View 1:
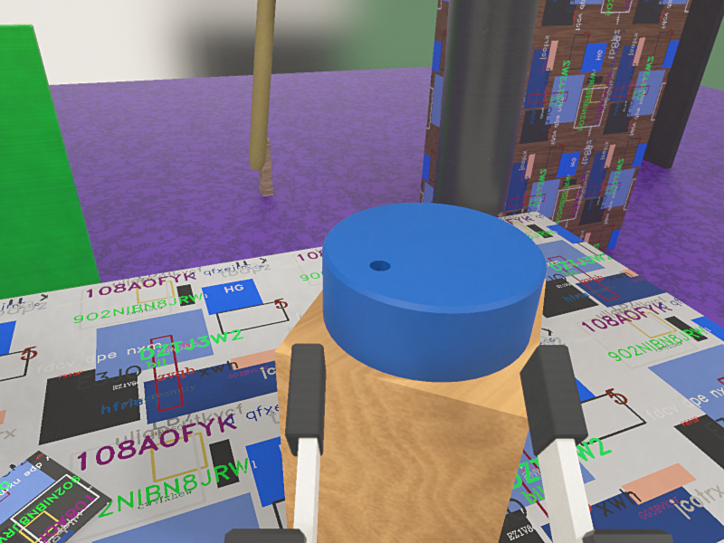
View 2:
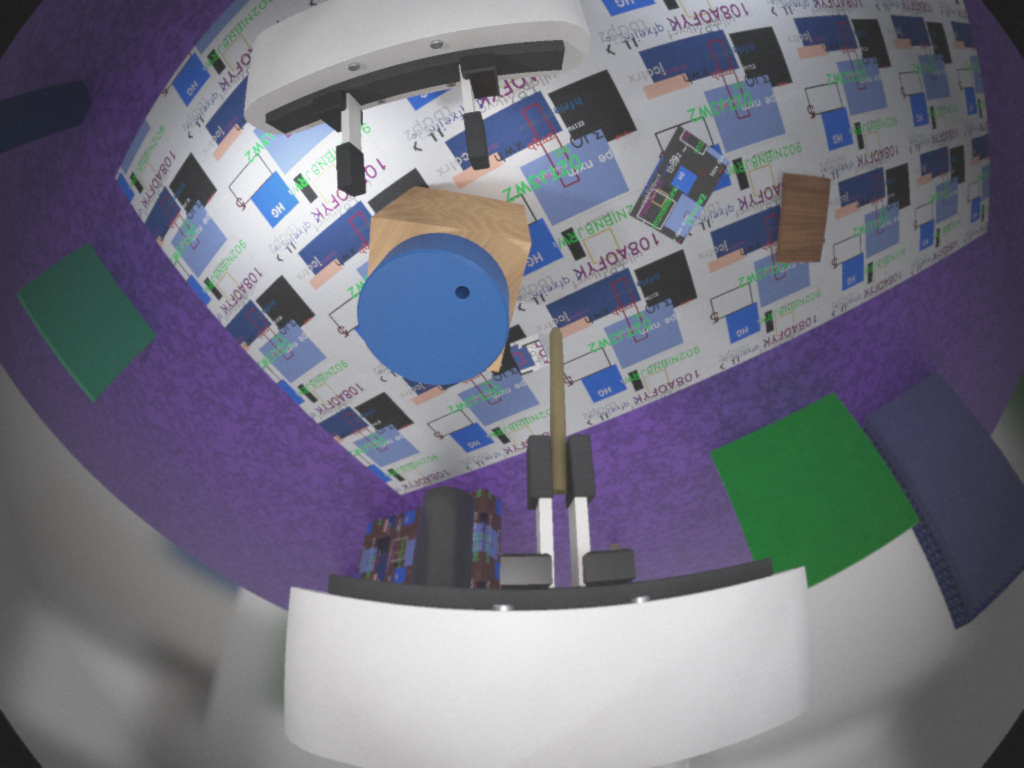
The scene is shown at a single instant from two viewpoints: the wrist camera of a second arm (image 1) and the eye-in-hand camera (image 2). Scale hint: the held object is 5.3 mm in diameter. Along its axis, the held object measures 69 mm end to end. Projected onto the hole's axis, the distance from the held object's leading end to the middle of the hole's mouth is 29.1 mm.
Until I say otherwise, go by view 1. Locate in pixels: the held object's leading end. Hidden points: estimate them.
[256, 170]
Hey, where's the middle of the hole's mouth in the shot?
[380, 265]
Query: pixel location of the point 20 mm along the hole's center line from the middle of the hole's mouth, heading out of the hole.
[383, 210]
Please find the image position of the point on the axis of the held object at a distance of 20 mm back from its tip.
[260, 104]
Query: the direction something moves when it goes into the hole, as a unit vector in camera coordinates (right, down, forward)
[-0.03, 0.86, 0.52]
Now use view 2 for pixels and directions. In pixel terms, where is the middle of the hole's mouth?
[462, 292]
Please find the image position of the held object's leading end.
[555, 329]
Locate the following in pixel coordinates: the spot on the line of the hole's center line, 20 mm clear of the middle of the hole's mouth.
[457, 312]
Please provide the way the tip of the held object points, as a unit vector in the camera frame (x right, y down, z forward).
[0.05, -0.80, 0.59]
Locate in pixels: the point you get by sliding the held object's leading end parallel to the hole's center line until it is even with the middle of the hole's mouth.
[549, 298]
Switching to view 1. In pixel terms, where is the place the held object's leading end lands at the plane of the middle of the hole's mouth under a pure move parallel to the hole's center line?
[262, 250]
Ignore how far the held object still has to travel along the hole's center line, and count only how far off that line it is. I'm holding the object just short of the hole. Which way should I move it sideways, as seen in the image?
Right.
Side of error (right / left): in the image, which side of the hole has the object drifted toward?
Left
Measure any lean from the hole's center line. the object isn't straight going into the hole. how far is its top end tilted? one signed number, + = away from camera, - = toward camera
+14°
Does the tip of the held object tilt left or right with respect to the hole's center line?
Left
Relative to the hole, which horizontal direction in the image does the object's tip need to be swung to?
Right
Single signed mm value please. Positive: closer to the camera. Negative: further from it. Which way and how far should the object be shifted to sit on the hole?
11.3
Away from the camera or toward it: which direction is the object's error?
Away from the camera.
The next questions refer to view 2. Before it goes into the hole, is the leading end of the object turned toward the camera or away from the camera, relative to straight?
toward
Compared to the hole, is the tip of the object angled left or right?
Right.
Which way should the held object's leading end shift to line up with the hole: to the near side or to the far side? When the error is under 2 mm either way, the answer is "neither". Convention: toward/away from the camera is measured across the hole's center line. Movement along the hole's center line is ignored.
Near side
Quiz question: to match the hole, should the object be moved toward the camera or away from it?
Toward it
